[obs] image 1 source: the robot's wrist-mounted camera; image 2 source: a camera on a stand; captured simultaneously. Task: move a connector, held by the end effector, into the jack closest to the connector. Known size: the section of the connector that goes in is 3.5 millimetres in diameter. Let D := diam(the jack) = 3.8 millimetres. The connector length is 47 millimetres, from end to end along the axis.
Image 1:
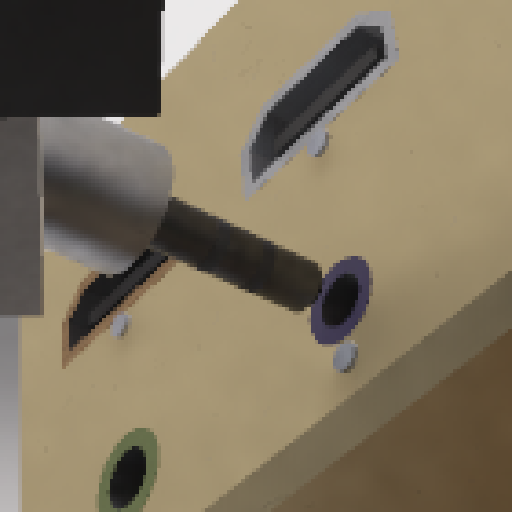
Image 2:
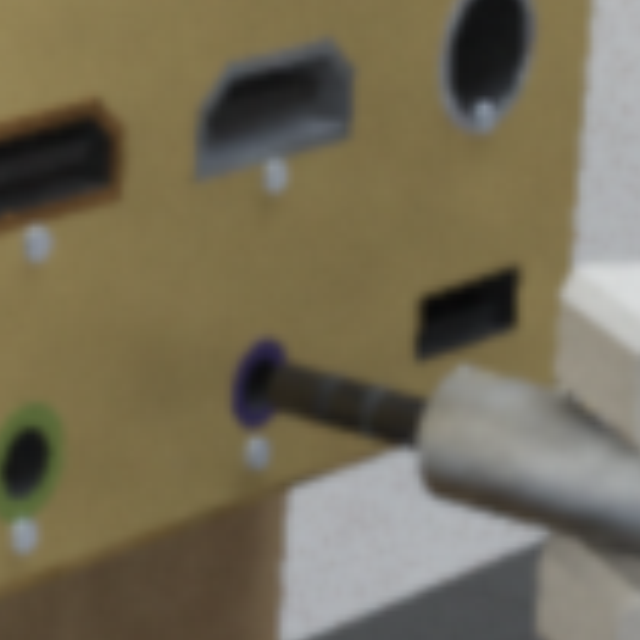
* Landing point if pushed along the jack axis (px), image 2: [254, 378]
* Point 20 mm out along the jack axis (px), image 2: [515, 455]
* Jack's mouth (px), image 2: [259, 383]
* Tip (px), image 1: [310, 289]
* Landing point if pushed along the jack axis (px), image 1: [333, 300]
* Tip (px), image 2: [278, 385]
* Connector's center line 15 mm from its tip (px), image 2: [469, 438]
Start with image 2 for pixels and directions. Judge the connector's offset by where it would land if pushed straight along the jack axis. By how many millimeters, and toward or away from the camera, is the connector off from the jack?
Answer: 0.7 mm toward the camera.
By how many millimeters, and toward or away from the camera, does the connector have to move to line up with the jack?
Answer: 0.7 mm away from the camera.
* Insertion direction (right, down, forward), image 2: [-0.87, -0.24, 0.44]
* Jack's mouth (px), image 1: [340, 300]
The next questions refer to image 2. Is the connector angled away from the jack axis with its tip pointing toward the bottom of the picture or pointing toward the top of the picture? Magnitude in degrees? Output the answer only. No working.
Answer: 0 degrees
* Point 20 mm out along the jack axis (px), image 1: [82, 184]
